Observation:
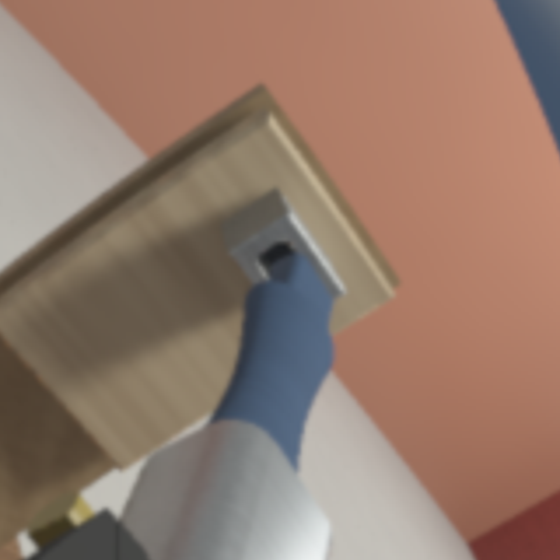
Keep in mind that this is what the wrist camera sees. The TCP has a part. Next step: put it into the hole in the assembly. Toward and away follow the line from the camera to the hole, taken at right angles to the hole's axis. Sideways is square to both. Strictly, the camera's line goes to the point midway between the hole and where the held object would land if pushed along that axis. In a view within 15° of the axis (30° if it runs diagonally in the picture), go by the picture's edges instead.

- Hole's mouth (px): (288, 273)
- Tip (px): (303, 284)
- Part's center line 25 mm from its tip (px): (278, 370)
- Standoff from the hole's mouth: 8.3 mm
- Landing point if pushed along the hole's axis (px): (295, 265)
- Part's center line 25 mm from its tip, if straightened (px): (333, 358)

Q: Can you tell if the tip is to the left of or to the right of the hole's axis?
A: Right

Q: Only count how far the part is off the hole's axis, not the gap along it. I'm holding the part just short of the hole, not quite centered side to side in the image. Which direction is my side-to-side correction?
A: Leftward.

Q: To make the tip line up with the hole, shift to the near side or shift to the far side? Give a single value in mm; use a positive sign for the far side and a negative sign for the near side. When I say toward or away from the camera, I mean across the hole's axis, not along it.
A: 0.7

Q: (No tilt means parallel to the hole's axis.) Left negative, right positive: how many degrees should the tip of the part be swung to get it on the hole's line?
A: -14°

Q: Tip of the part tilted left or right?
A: Right
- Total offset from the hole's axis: 1.5 mm
